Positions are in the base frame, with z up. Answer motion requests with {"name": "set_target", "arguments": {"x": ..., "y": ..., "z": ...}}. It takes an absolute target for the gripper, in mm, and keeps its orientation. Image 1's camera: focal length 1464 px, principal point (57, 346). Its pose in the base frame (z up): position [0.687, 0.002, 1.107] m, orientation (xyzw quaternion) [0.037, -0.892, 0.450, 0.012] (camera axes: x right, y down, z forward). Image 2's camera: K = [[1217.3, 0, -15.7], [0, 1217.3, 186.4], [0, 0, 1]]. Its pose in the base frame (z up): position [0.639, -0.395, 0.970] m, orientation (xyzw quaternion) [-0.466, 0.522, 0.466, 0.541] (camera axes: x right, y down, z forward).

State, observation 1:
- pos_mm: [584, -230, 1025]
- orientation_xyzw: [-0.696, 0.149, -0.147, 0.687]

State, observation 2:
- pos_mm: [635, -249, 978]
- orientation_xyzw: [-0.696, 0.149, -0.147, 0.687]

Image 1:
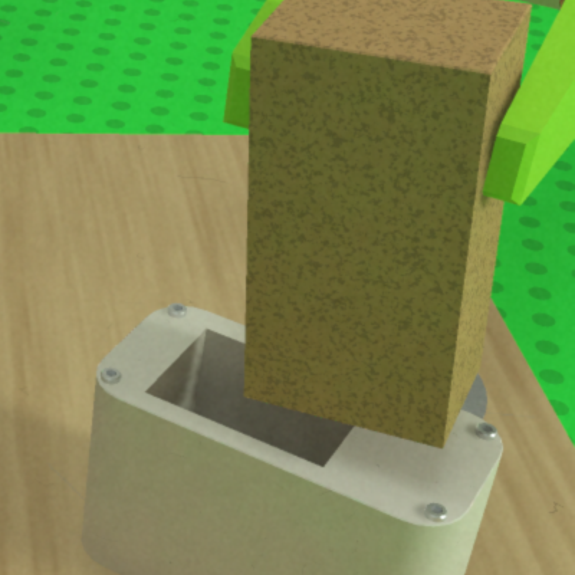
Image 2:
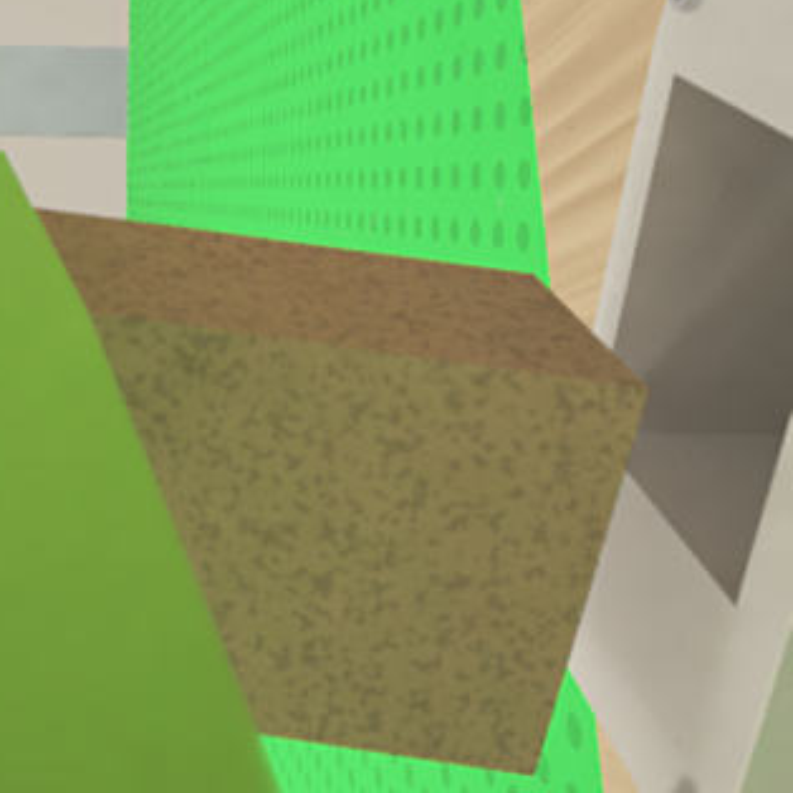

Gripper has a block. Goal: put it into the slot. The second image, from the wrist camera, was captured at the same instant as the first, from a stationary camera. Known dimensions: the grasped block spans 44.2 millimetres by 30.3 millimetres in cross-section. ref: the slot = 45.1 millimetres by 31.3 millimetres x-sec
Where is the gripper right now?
[635, -249, 978]
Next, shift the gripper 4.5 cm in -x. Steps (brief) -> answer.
Now at [635, -249, 978]
Move by [-45, 0, 0]
x: 635 - 45 = 590
y: -249 + 0 = -249
z: 978 + 0 = 978
Final answer: {"name": "set_target", "arguments": {"x": 590, "y": -249, "z": 978}}
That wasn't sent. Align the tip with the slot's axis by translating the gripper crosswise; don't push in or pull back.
{"name": "set_target", "arguments": {"x": 655, "y": -259, "z": 978}}
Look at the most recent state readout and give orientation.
[-0.696, 0.149, -0.147, 0.687]
